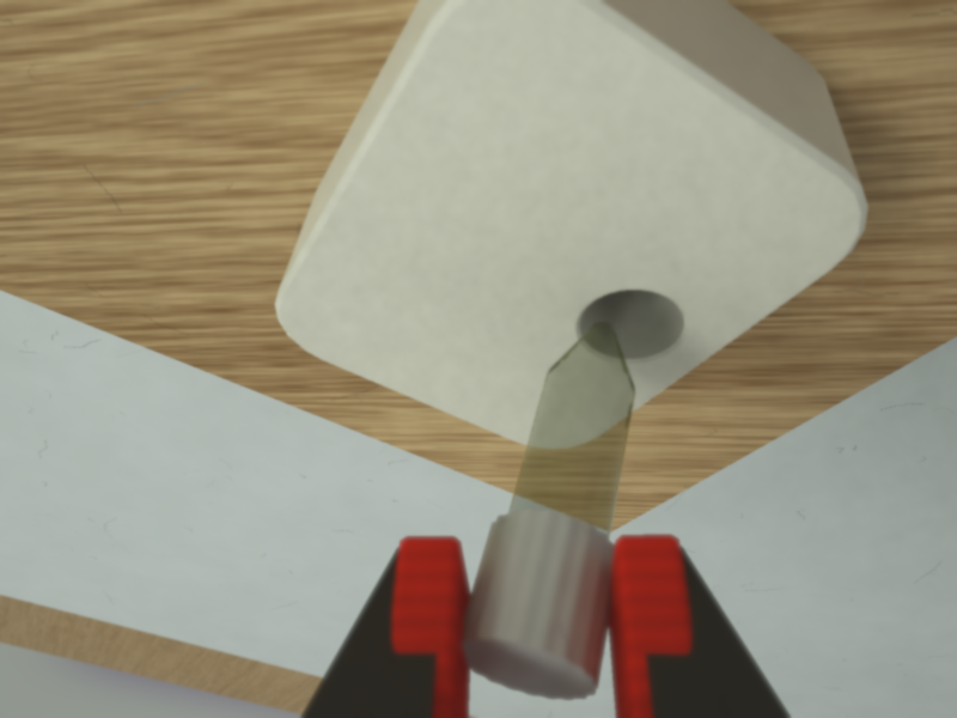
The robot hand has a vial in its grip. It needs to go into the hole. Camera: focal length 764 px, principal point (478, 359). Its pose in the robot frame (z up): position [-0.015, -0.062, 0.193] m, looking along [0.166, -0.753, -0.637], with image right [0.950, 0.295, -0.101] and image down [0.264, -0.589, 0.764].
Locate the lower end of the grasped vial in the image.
(603, 329)
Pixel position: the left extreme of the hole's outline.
(579, 330)
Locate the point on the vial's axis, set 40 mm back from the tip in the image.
(540, 603)
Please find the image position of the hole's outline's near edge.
(631, 292)
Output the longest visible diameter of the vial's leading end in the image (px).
21 px
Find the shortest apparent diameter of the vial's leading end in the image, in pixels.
14 px
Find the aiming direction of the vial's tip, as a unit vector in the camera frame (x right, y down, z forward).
[0.27, -0.74, 0.62]
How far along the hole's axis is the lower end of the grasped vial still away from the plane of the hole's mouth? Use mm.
2 mm
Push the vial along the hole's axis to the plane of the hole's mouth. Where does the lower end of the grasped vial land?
(603, 317)
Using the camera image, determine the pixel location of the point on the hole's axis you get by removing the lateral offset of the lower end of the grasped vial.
(631, 339)
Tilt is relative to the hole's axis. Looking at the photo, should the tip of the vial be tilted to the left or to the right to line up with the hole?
To the left.
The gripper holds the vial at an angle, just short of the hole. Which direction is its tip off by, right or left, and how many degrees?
Right, 9 degrees
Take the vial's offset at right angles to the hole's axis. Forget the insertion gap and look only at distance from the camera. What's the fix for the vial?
Move it away from the camera.
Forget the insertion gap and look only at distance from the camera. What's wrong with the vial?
Too close to the camera.
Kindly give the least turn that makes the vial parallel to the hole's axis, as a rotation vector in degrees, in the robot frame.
[-3, 9, 0]
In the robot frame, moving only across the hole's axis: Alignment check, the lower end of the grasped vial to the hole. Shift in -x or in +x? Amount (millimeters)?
+x, 4 mm
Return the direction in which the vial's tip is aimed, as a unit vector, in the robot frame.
[0.16, 0.05, -0.99]
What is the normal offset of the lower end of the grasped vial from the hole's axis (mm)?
4 mm
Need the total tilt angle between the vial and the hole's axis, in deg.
10 degrees
